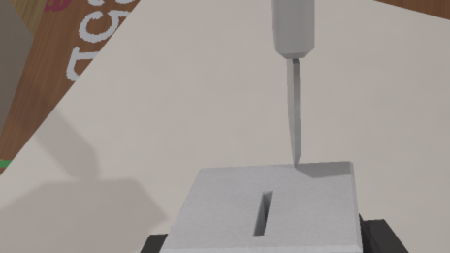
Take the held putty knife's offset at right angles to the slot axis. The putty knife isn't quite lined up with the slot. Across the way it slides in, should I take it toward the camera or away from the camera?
toward
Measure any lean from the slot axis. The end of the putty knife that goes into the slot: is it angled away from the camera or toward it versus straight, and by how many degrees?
Away from the camera, 9°
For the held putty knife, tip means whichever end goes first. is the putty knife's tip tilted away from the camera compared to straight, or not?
yes
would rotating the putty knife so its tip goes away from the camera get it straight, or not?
no
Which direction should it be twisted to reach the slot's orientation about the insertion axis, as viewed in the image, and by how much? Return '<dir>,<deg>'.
clockwise,7
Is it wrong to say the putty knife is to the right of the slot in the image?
No
